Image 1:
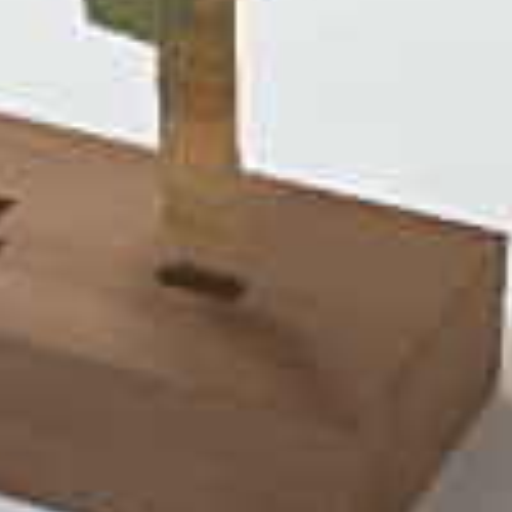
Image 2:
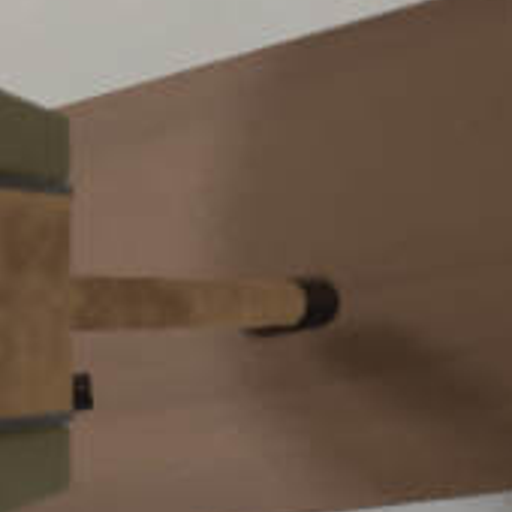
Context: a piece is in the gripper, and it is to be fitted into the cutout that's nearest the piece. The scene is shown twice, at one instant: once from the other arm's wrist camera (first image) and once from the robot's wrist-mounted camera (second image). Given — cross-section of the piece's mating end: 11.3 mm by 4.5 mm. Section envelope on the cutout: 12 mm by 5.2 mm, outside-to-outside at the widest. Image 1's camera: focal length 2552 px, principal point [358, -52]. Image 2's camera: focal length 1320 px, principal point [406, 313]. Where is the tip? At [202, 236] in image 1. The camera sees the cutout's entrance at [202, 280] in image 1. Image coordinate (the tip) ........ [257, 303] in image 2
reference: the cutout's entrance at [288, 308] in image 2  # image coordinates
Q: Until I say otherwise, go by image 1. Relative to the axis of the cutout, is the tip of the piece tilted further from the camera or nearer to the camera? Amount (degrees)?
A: 4.0 degrees further

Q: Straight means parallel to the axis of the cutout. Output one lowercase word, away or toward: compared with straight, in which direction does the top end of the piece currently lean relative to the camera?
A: toward

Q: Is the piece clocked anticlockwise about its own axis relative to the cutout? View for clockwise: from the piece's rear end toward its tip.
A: no

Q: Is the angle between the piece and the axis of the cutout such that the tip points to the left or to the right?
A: right

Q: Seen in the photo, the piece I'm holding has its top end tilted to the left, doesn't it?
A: Yes

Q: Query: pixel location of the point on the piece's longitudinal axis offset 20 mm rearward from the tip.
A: [197, 102]

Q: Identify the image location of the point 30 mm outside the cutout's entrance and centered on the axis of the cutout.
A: [204, 70]

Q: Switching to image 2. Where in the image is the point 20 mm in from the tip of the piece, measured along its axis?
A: [141, 303]

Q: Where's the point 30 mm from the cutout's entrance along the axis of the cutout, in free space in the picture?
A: [115, 282]

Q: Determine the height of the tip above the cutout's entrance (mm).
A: 6

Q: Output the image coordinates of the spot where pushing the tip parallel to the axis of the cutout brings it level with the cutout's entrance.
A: [288, 308]

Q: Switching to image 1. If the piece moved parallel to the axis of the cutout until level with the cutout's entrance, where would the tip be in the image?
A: [202, 280]
